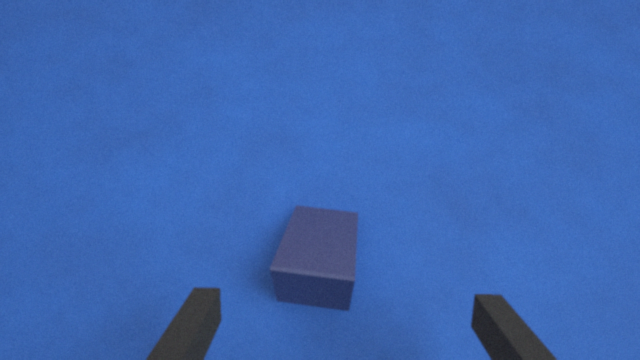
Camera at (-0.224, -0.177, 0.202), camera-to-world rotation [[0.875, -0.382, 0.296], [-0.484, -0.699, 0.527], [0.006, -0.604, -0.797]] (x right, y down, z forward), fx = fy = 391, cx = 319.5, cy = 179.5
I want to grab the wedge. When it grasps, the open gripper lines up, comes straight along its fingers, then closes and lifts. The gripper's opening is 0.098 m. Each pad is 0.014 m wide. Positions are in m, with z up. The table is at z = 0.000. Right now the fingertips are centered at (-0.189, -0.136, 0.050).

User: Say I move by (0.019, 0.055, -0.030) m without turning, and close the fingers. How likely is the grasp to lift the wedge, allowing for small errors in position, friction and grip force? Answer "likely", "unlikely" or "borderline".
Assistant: borderline

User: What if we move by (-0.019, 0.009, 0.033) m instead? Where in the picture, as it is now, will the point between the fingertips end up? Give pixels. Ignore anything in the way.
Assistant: (286, 274)

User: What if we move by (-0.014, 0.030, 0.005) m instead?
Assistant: (280, 255)
